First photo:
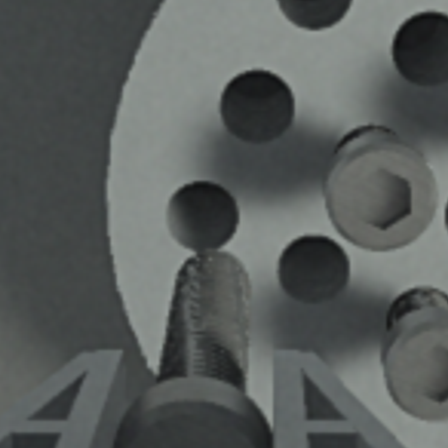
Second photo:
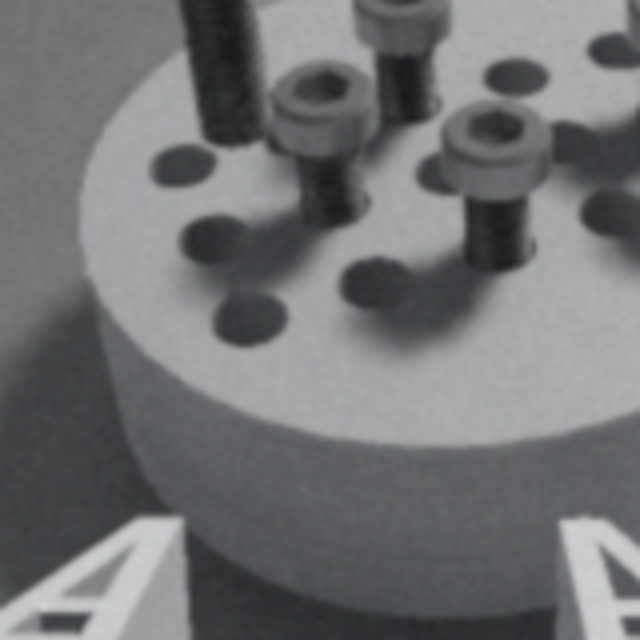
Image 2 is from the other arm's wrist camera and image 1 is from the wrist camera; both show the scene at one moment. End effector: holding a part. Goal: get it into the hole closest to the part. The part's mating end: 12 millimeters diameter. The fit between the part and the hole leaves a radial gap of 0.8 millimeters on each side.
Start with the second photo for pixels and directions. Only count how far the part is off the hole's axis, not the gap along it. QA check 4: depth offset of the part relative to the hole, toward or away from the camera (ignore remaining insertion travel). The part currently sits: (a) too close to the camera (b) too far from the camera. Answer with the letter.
b
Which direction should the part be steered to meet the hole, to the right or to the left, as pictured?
It should be steered to the left.
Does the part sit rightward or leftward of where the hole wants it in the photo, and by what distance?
Rightward, 2.6 mm
